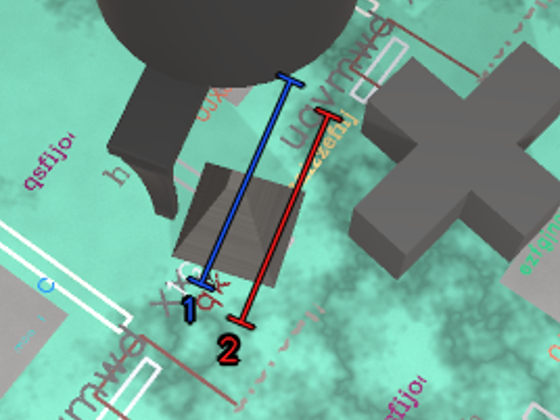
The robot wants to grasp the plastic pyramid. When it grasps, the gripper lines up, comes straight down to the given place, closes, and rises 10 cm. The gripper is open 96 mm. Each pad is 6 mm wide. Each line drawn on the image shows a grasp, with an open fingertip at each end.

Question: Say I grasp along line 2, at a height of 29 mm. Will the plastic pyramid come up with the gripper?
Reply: No.
